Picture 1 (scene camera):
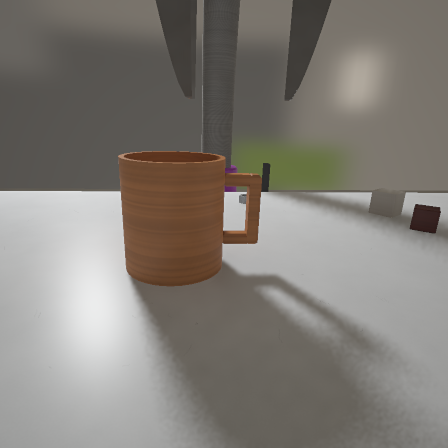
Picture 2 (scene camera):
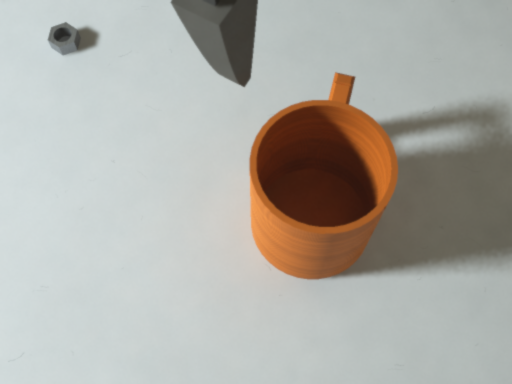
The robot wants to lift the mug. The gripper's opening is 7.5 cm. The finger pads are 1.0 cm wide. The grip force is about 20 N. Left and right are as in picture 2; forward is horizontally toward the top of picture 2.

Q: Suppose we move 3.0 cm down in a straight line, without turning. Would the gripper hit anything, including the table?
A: No
